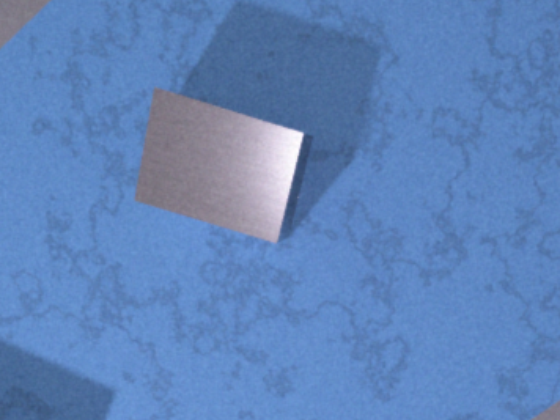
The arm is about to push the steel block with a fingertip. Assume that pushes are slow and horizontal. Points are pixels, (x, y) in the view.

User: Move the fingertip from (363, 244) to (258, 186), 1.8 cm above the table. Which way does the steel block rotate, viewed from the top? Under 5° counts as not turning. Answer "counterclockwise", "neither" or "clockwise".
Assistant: neither
